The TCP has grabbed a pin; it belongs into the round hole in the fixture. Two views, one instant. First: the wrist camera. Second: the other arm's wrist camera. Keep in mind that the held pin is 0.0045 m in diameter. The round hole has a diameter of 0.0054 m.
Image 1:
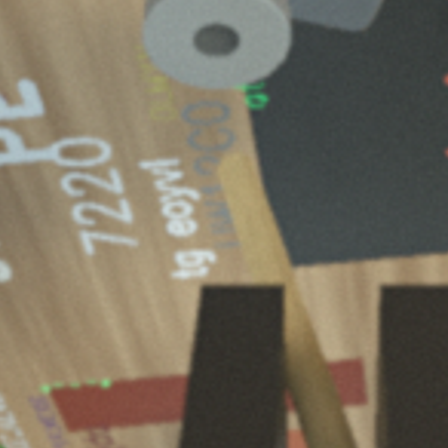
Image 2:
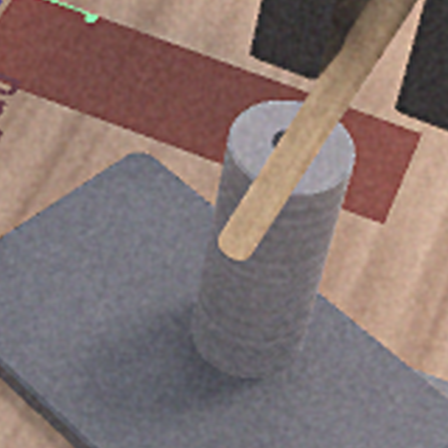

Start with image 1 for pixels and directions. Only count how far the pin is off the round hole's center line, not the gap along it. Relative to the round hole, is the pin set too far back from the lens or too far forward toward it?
Too far back from the lens, 20.8 mm.
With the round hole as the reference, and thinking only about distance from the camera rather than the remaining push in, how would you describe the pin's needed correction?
Closer to the camera
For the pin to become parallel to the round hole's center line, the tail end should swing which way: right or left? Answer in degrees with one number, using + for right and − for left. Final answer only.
-12
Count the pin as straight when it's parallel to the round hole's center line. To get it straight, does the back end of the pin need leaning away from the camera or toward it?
Away from the camera
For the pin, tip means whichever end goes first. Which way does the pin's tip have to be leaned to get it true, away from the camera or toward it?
Toward
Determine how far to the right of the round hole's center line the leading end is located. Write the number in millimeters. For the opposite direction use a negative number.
2.4
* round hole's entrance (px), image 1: (216, 40)
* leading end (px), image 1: (235, 167)
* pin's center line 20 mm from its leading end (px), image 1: (272, 276)
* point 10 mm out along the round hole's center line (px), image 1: (215, 106)
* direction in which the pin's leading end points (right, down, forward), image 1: [-0.28, -0.48, 0.84]
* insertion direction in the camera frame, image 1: [-0.06, -0.67, 0.74]
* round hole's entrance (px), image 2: (292, 144)
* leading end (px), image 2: (234, 246)
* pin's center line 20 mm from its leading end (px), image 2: (307, 133)
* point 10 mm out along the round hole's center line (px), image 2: (305, 90)
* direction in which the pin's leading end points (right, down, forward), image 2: [-0.42, 0.68, 0.60]
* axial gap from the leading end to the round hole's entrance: 1.4 mm
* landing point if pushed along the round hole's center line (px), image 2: (232, 253)
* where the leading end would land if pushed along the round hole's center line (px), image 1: (235, 158)
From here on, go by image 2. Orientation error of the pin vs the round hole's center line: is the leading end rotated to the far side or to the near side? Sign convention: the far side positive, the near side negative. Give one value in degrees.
-9
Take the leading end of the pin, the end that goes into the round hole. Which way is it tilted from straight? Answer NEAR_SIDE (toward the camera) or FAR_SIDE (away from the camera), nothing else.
NEAR_SIDE
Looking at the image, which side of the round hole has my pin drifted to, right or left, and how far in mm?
Left, 4.2 mm
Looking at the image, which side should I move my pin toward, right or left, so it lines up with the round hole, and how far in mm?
Right, 4.2 mm
